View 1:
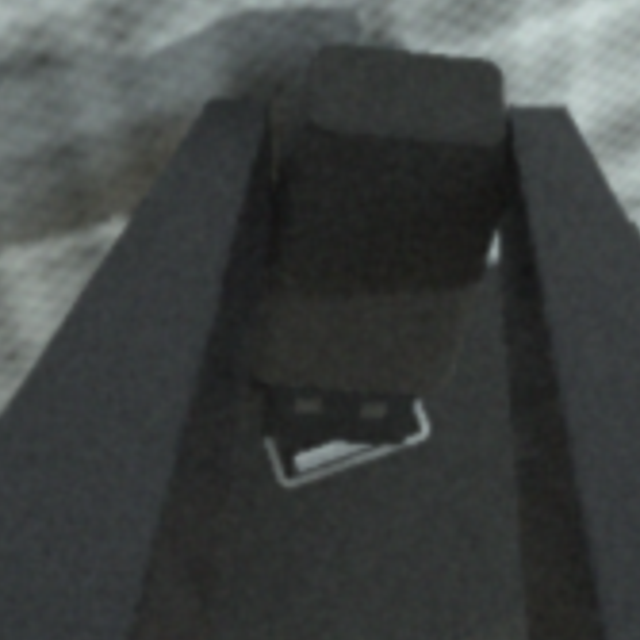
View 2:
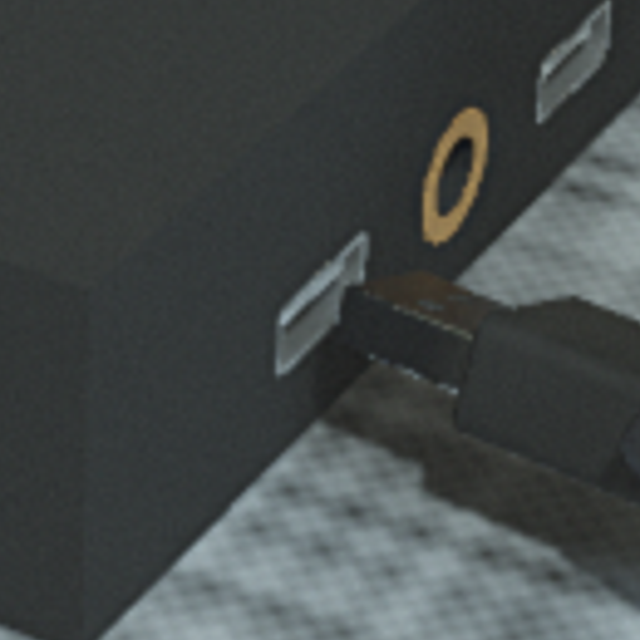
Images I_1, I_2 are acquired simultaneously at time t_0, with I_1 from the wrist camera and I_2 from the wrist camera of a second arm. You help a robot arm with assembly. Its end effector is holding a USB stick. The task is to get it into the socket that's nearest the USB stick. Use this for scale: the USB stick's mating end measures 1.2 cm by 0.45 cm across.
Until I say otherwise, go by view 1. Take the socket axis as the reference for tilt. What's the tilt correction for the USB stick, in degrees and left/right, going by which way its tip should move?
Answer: 5° right

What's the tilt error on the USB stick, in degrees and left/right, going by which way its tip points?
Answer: 5° left

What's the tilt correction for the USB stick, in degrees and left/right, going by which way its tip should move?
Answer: 5° right

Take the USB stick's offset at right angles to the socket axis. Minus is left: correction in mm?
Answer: 1.1 mm

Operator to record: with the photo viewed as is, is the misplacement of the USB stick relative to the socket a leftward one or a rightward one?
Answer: Leftward

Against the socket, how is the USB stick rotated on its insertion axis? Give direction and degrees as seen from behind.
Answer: Clockwise 22°

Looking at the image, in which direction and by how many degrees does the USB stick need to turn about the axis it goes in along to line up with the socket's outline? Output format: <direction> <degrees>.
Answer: counterclockwise 22

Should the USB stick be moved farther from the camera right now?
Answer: Yes
